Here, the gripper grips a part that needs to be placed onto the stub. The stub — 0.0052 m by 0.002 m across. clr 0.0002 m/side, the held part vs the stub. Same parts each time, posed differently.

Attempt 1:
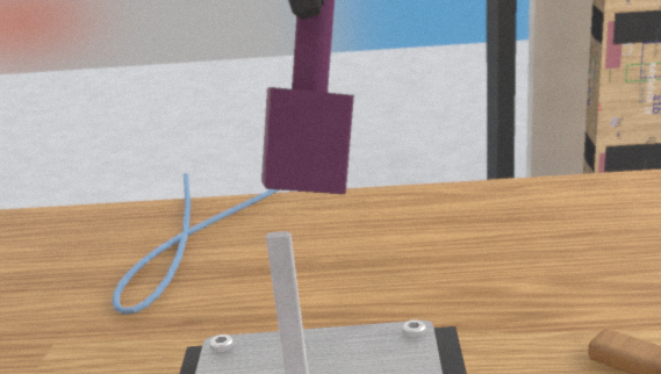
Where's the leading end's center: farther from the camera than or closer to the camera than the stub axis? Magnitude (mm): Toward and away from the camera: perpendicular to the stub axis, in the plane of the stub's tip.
7 mm farther

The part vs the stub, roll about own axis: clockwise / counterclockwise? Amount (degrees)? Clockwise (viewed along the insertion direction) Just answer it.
8.5° counterclockwise

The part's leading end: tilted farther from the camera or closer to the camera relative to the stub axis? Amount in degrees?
16.0° closer
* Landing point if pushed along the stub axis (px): (305, 216)

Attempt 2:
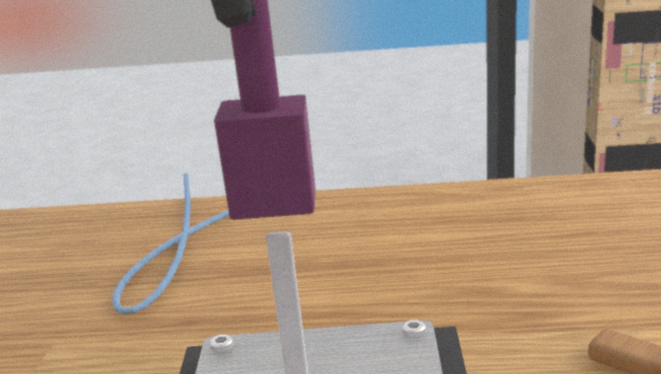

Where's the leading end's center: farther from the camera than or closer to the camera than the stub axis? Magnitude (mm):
0 mm

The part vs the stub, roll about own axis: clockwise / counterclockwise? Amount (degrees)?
0.0°

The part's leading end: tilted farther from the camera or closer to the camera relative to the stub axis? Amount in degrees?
0.0°
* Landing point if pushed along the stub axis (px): (277, 233)

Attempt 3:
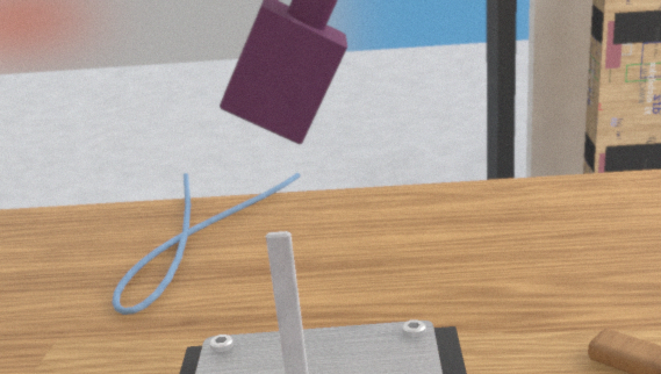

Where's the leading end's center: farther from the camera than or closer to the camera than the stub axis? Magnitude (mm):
0 mm

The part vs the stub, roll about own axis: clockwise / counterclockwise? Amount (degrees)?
0.9° counterclockwise
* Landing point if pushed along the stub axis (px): (278, 232)

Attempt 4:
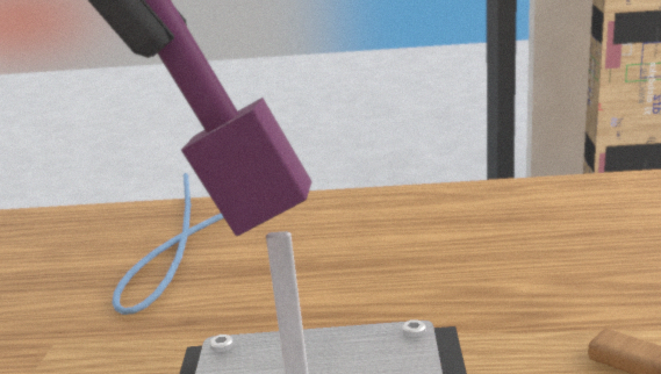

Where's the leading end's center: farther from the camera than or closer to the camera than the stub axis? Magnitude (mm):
1 mm farther

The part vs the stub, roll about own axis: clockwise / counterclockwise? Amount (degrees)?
1.3° clockwise

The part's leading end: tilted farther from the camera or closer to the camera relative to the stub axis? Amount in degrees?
10.3° closer

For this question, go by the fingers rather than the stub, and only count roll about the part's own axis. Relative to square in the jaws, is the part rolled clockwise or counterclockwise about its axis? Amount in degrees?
0.0°
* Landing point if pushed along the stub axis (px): (278, 230)

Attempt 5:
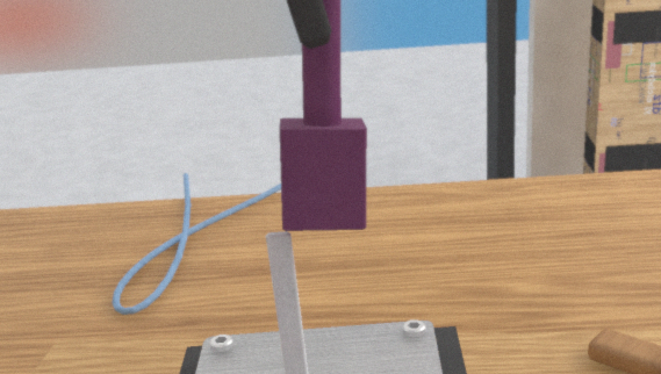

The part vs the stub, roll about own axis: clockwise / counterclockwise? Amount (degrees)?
3.3° counterclockwise

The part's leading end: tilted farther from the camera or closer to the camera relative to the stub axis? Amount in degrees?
7.7° closer
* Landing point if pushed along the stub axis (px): (324, 228)

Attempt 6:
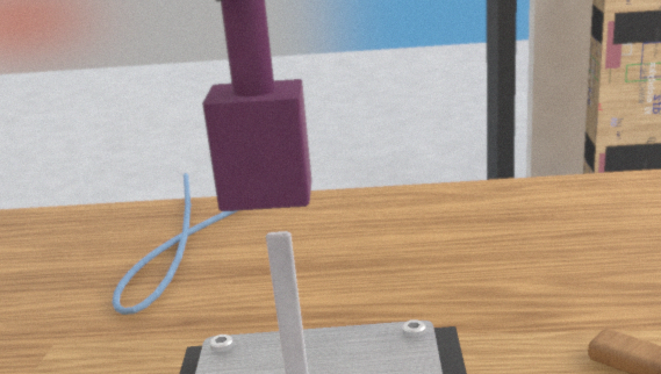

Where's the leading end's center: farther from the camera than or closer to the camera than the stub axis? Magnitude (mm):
9 mm closer

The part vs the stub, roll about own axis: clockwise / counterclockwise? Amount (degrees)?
0.6° clockwise

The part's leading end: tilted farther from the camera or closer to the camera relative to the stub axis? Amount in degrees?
0.6° closer
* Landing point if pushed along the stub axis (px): (274, 253)

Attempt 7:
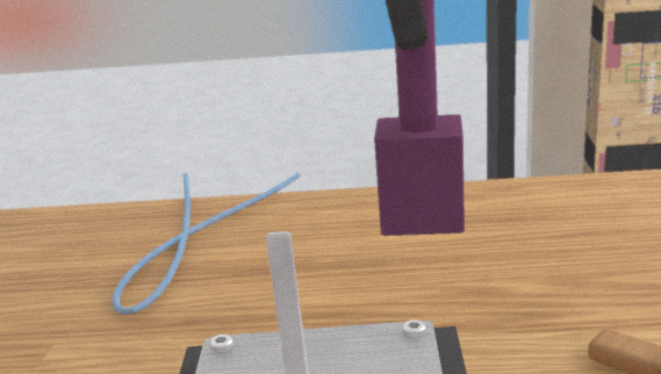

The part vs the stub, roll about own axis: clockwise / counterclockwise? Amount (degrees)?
5.2° clockwise

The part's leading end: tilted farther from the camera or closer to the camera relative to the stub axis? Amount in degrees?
0.0°
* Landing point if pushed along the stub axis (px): (422, 224)

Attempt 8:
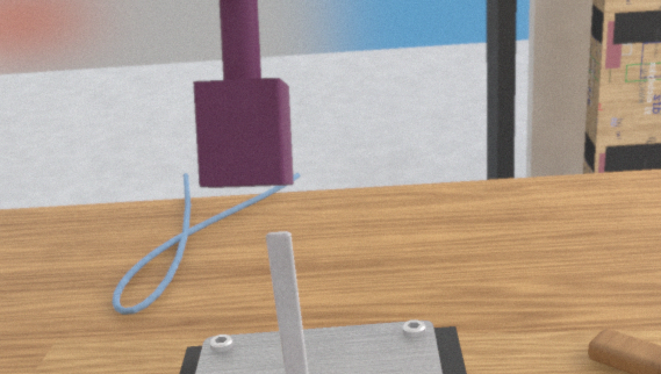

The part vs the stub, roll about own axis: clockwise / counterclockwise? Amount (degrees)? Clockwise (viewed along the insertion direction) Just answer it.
3.9° clockwise

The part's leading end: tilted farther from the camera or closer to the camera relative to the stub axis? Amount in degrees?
22.3° closer
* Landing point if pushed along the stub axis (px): (255, 235)
